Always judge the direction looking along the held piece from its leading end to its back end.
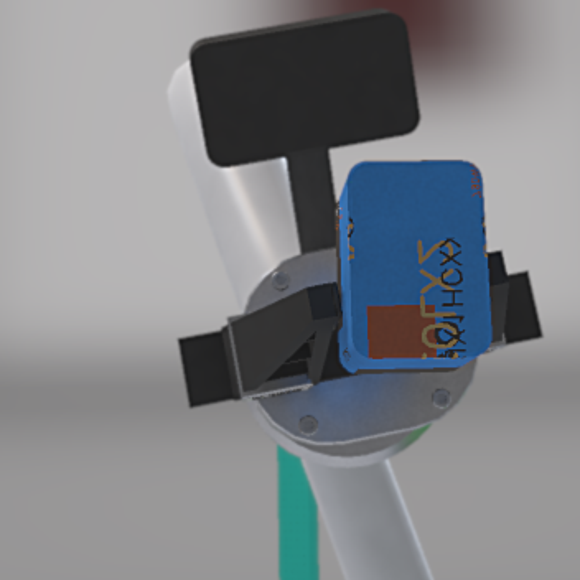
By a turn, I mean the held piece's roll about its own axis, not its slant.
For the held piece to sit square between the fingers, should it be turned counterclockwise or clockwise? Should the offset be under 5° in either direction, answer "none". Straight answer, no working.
counterclockwise
